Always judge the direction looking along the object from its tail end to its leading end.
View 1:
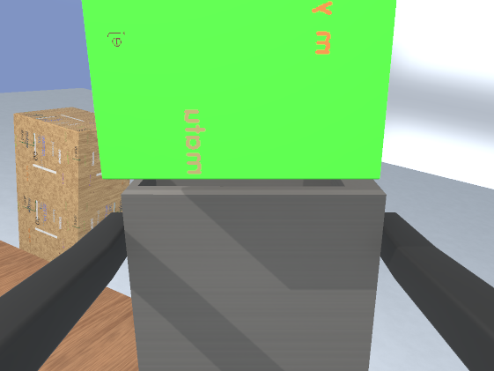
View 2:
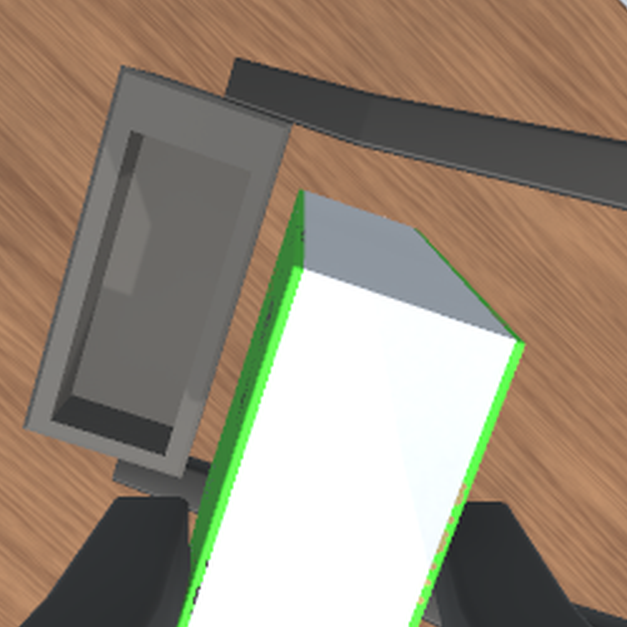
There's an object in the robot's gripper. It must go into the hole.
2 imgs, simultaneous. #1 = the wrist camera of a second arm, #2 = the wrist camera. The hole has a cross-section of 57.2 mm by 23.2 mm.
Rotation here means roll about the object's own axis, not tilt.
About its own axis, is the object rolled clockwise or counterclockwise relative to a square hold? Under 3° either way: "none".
clockwise
